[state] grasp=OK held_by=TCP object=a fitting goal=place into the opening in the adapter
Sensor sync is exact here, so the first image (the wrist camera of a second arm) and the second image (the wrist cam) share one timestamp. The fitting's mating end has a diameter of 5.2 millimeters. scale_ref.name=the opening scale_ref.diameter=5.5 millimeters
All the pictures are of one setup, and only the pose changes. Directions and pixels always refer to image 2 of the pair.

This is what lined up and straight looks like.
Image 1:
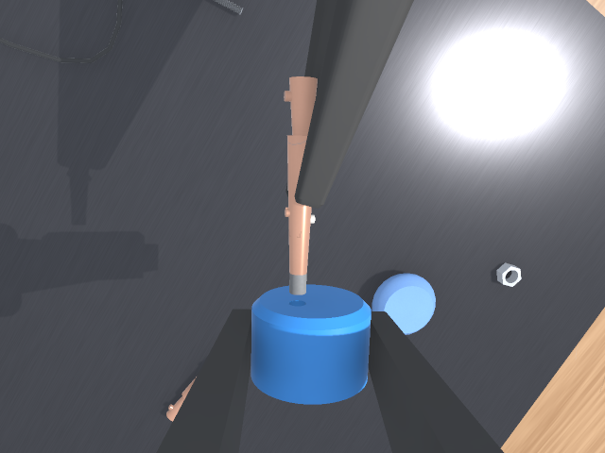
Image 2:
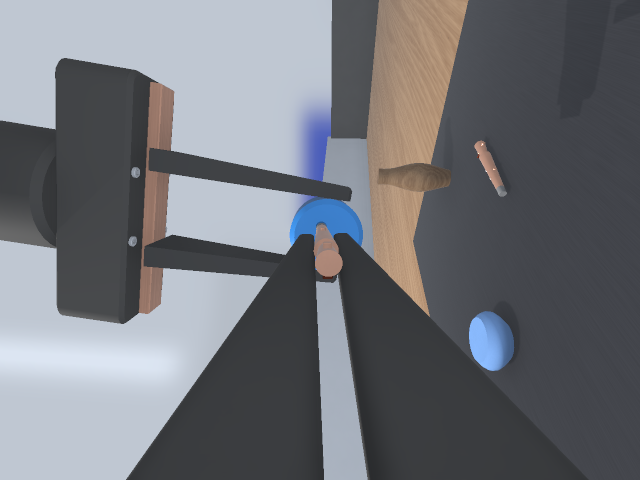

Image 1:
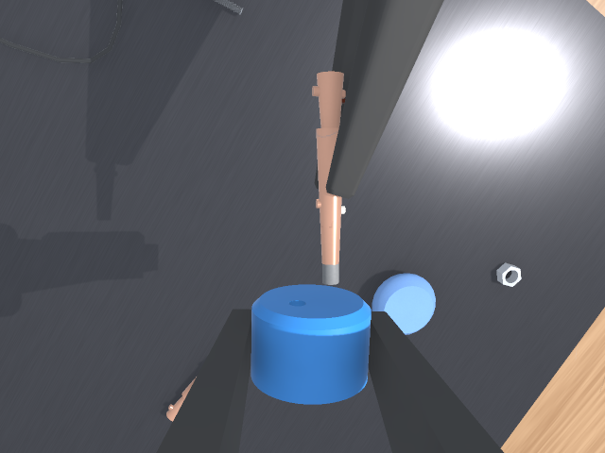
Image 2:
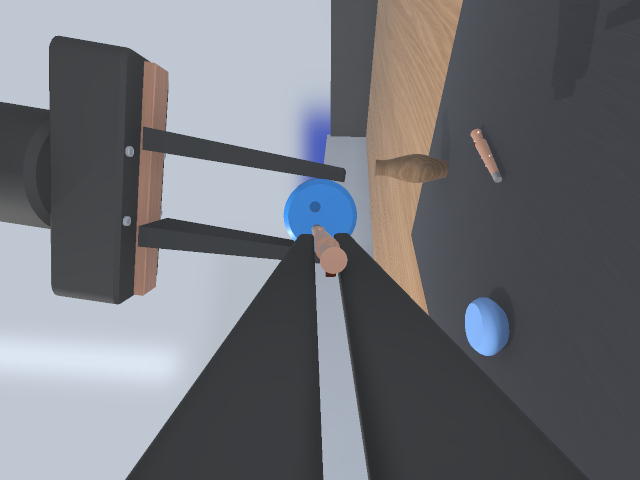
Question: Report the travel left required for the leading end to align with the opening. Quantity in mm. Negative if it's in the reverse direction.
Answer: 0.8

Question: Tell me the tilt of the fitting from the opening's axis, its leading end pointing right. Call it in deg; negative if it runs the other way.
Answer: -3

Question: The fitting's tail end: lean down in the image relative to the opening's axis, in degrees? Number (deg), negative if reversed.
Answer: -1

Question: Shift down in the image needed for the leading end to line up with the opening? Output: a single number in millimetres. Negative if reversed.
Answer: -10.5

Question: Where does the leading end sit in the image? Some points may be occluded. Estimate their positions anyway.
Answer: (316, 229)

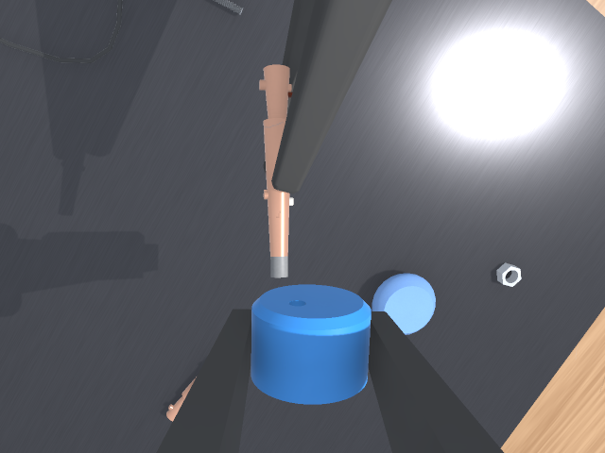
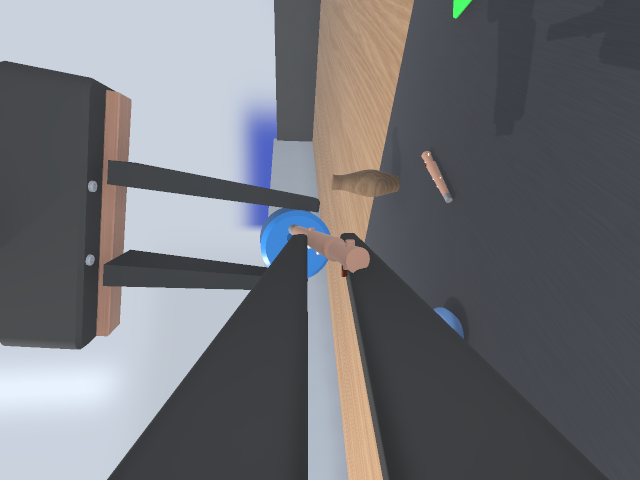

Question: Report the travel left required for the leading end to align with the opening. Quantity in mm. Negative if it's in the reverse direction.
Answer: -0.2

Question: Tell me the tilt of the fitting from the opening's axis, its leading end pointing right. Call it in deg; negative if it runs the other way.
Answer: -11

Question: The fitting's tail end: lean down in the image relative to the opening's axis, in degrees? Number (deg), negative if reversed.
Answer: 0

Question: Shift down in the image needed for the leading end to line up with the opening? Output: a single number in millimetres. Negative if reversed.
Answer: 5.8

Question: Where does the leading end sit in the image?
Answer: (293, 229)

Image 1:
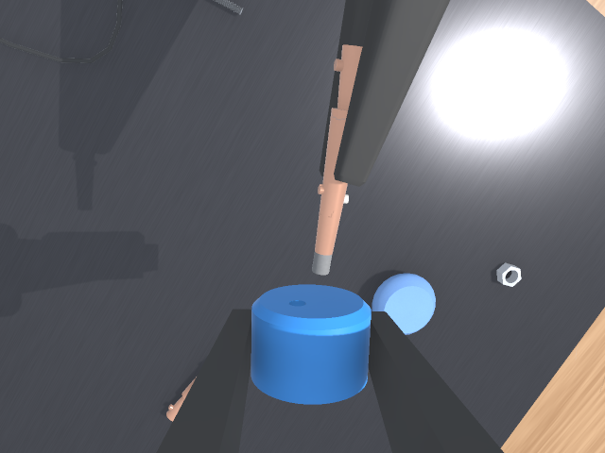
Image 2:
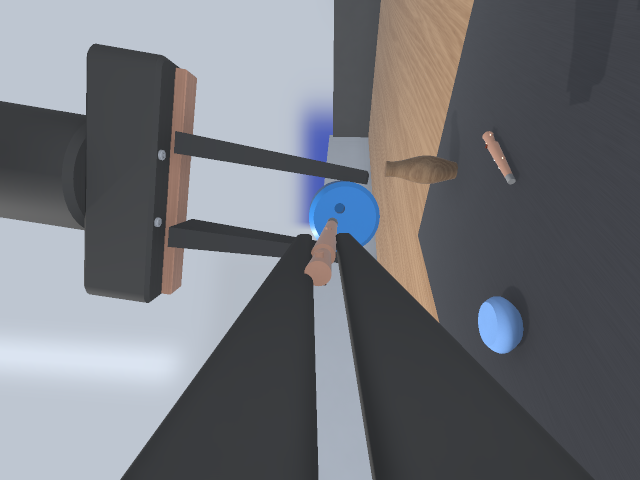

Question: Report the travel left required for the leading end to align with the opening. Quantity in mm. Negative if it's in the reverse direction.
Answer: -4.5

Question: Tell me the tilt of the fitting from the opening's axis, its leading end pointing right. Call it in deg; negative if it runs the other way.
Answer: 8

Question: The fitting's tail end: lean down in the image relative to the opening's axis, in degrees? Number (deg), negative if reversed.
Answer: 5

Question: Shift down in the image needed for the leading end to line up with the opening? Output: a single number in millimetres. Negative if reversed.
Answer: -5.8

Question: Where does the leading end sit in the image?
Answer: (332, 222)

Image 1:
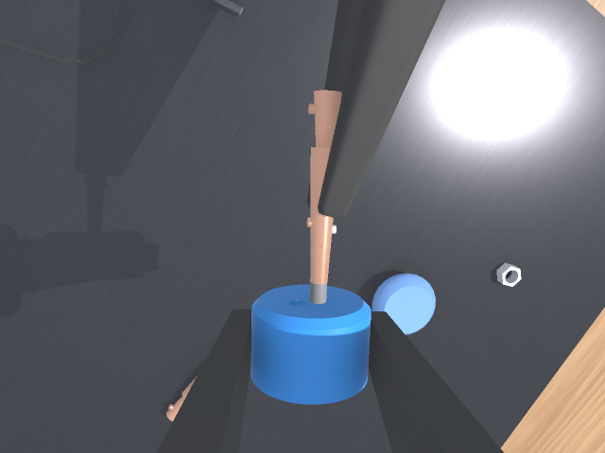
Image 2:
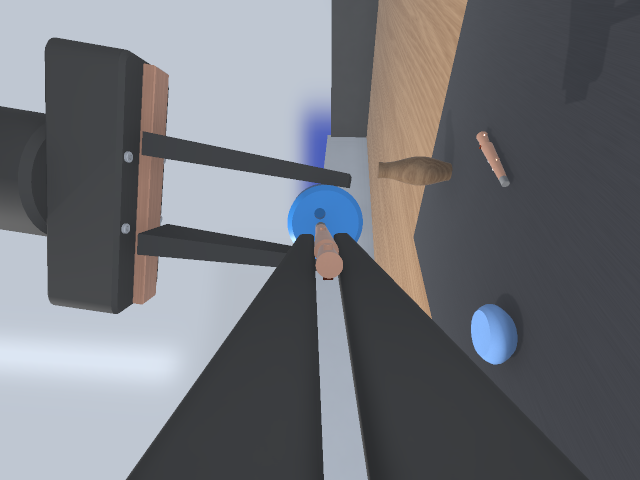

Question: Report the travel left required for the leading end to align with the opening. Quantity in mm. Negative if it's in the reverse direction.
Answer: 0.4

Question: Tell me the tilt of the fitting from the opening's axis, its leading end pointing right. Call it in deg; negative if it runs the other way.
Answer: -1

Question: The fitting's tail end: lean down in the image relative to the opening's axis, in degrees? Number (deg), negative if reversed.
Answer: 1

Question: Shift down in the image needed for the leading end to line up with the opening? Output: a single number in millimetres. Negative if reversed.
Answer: -6.6

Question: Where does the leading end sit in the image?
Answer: (320, 227)
